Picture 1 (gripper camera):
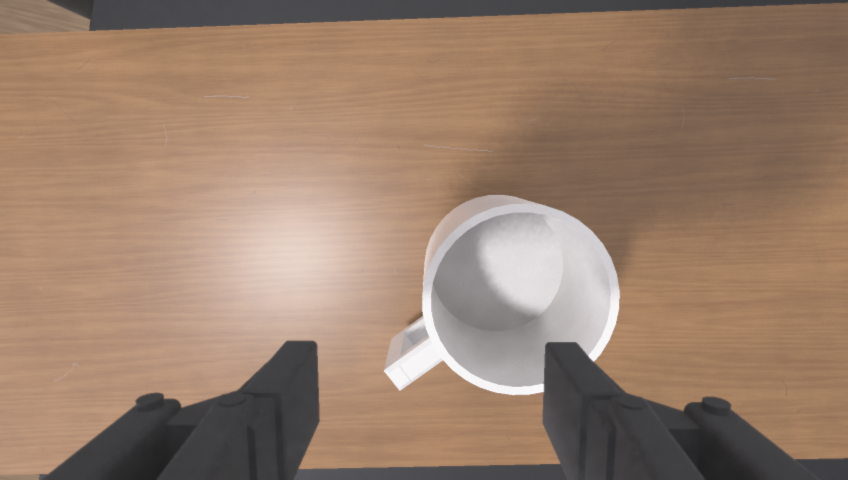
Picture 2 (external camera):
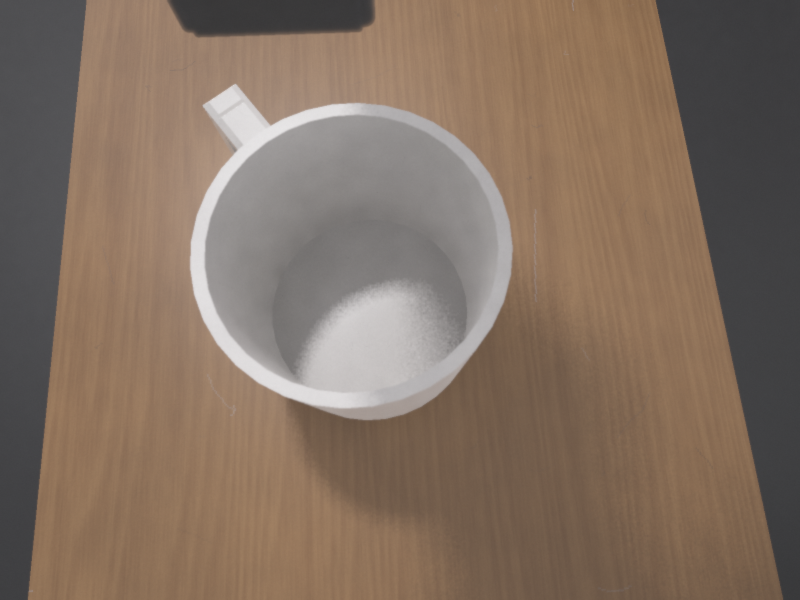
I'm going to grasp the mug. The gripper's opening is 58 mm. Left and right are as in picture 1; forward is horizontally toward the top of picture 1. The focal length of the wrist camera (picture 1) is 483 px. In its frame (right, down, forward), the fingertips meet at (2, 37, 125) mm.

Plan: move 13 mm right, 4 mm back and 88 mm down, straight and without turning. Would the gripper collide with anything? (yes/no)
no
